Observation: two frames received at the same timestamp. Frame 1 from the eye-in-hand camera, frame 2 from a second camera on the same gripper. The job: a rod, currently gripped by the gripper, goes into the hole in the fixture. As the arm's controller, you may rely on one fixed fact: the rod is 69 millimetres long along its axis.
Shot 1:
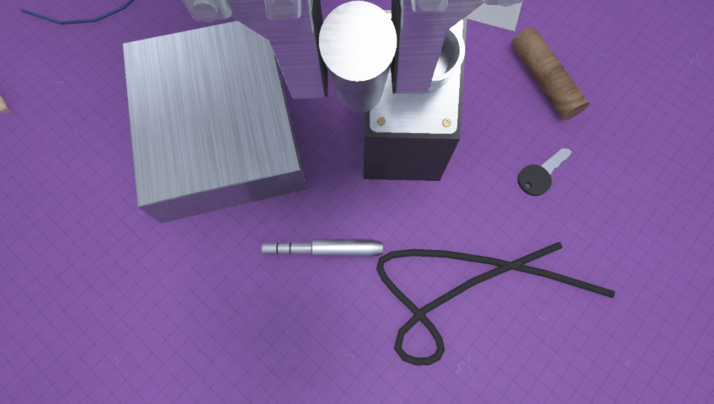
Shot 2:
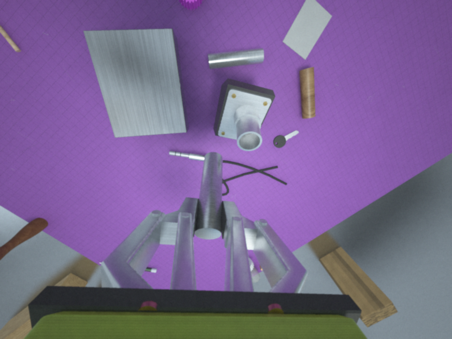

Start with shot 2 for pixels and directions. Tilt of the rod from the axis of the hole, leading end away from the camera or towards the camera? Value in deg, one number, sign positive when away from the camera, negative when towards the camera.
2.9

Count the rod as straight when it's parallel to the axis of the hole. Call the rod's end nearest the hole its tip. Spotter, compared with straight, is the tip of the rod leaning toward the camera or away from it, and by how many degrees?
Away from the camera, 2.9°

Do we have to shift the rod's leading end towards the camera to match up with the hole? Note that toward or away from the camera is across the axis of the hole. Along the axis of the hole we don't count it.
Yes

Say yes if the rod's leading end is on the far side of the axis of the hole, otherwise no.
Yes
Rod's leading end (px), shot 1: [360, 89]
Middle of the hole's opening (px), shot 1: [435, 50]
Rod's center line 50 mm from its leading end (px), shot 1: [358, 60]
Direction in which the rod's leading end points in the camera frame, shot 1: [0.02, -0.11, 0.99]
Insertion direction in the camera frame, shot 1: [0.01, -0.16, 0.99]
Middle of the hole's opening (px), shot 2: [249, 141]
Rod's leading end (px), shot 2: [213, 159]
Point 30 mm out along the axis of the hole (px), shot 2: [252, 166]
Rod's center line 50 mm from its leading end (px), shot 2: [209, 207]
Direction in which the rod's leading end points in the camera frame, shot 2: [0.00, -0.72, 0.69]
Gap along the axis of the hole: 13.0 mm
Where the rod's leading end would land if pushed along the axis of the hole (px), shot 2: [214, 149]
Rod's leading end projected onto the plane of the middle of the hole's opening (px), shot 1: [360, 92]

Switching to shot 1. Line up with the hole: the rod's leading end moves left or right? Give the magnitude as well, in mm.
Right, 29.7 mm

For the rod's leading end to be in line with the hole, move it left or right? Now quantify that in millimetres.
Right, 29.7 mm

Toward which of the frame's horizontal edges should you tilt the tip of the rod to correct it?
Toward the top edge

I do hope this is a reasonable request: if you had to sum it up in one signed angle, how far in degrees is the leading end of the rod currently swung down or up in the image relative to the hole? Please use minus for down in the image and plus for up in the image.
-2.9°
